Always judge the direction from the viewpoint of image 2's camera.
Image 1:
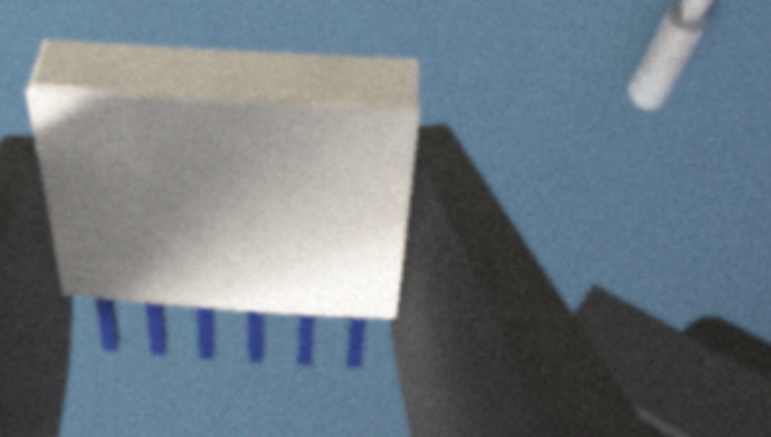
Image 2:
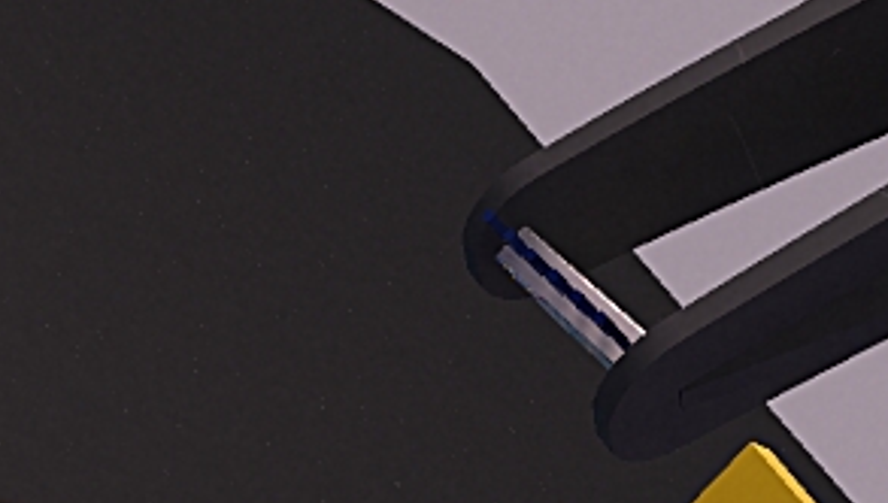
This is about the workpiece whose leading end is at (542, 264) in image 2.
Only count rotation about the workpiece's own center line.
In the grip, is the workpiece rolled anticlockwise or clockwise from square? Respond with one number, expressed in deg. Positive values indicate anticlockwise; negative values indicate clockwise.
6.9
